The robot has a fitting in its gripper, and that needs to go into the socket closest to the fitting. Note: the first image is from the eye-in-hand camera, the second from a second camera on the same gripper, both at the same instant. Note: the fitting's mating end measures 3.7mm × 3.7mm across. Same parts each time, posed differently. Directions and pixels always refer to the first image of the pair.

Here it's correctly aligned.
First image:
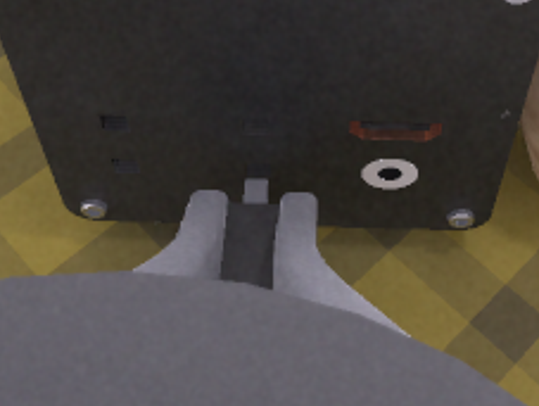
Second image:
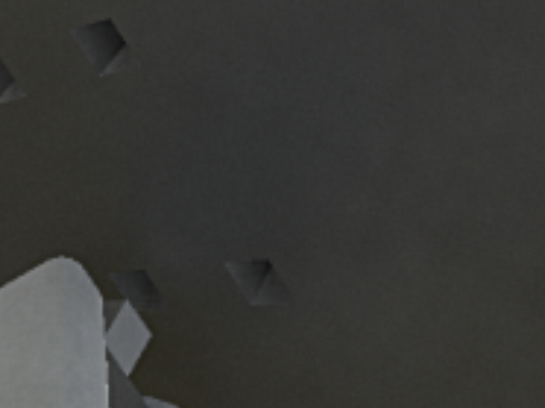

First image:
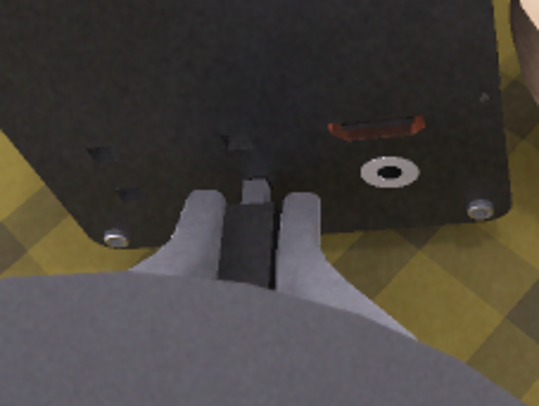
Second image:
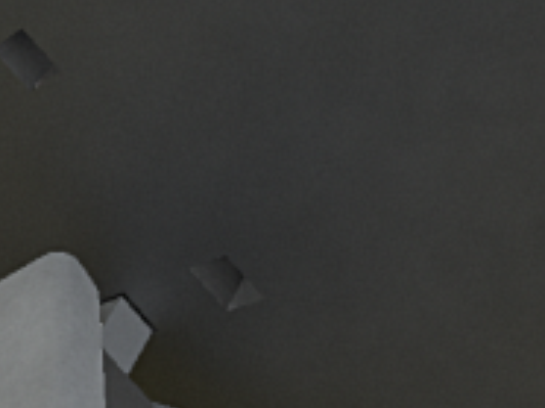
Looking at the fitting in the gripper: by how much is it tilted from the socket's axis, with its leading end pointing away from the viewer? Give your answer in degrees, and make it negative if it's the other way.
0
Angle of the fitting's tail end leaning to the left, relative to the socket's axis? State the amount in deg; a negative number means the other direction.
0
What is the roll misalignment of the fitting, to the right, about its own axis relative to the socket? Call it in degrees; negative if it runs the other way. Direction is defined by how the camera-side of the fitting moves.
0

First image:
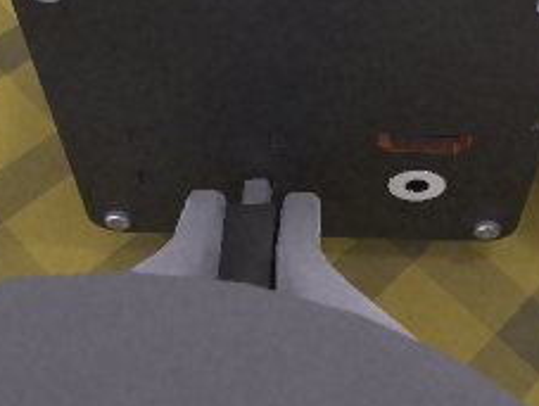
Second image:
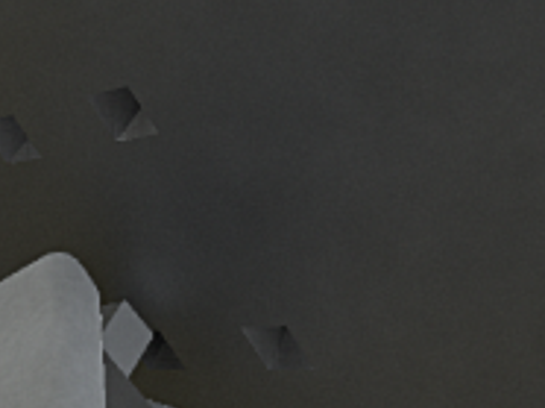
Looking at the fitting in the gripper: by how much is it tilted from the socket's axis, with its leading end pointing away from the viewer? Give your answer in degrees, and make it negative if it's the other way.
-1
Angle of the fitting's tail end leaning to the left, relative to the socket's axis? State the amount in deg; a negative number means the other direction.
1
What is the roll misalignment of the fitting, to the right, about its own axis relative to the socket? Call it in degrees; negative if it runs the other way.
-10

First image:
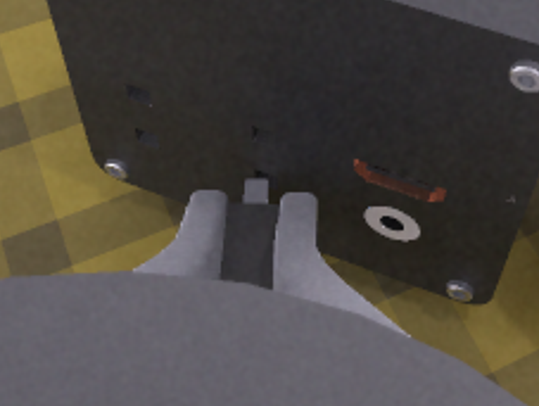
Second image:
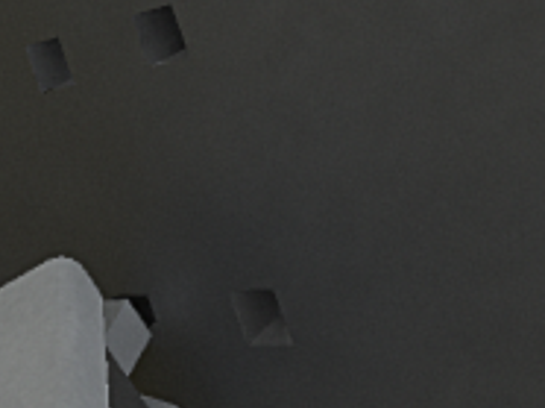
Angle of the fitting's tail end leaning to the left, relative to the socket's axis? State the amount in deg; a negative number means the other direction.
-19
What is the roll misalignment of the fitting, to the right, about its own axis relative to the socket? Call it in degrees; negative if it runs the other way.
-1
